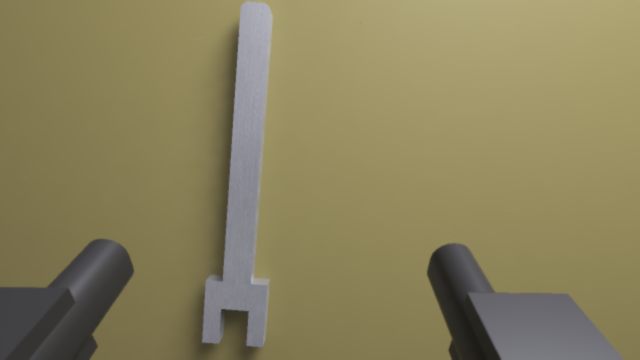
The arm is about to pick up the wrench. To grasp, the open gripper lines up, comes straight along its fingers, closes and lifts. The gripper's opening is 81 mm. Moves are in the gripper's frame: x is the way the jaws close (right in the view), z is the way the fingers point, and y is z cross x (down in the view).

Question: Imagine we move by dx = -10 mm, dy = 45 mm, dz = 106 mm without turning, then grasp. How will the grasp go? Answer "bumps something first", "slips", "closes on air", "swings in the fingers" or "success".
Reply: success
